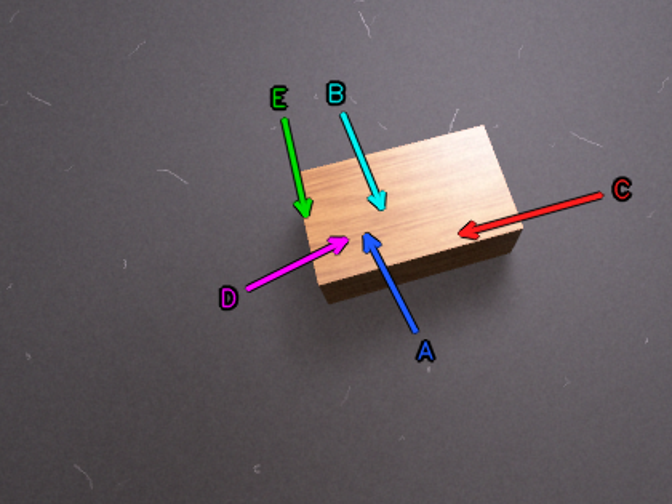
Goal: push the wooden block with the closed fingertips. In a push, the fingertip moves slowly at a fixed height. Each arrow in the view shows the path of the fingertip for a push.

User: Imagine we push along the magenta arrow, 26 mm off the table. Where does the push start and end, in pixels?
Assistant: From (248, 288) to (344, 240)

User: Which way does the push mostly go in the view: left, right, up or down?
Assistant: right

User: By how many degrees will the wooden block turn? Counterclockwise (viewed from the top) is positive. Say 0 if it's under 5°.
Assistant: 0
